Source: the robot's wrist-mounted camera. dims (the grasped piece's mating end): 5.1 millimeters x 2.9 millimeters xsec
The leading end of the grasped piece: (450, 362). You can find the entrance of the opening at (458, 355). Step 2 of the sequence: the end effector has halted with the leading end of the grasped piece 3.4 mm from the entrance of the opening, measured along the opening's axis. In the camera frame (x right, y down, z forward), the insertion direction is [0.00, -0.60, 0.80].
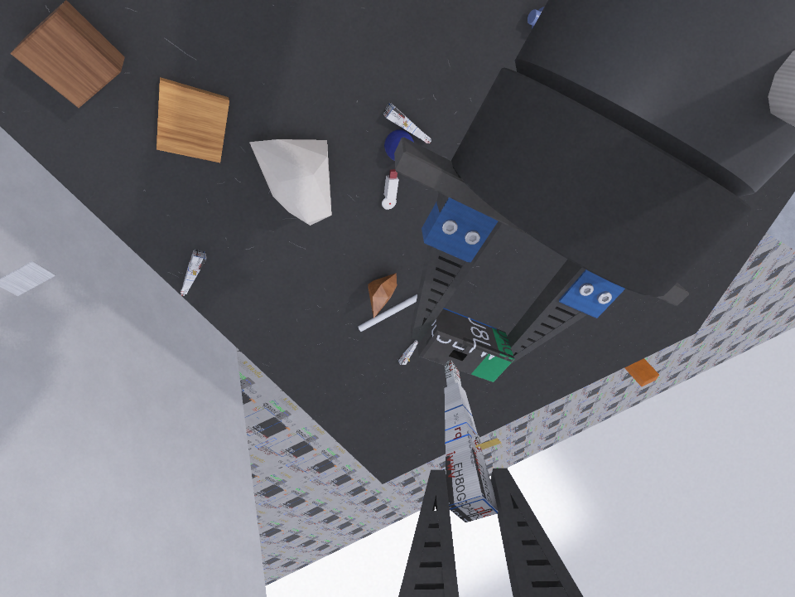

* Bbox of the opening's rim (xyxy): [448, 349, 467, 361]
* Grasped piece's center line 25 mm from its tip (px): (460, 422)
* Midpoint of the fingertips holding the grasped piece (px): (468, 474)
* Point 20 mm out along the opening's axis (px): (466, 400)
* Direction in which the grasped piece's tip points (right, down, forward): [0.00, -0.60, 0.80]
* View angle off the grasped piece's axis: 46.6 deg
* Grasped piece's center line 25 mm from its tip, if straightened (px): (460, 422)
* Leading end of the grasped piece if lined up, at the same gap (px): (459, 362)
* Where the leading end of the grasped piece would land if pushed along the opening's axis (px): (449, 355)
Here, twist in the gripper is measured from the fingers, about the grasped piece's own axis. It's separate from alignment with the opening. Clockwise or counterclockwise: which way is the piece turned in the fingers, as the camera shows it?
counterclockwise
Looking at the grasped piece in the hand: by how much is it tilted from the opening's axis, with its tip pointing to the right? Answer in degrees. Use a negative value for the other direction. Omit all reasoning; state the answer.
0.0
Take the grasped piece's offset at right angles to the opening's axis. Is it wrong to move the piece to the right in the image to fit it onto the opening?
No
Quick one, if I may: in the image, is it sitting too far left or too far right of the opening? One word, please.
left
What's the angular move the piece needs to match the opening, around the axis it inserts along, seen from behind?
30.9 degrees counterclockwise
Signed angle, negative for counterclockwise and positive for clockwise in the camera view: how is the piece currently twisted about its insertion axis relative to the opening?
30.9°
